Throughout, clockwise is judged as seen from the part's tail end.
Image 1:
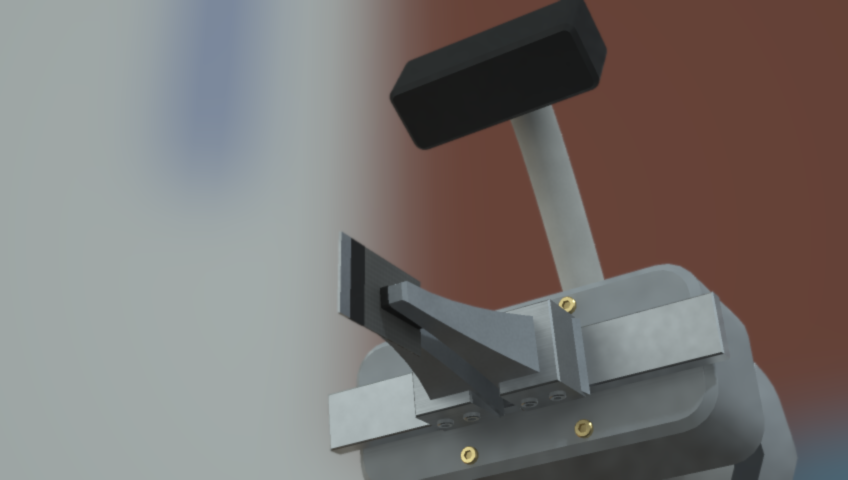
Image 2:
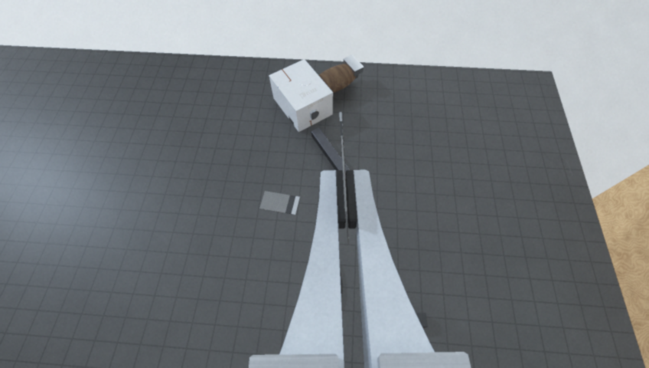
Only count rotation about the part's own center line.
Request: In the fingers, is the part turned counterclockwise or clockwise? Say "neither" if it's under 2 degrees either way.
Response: Counterclockwise
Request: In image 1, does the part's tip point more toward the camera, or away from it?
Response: Toward
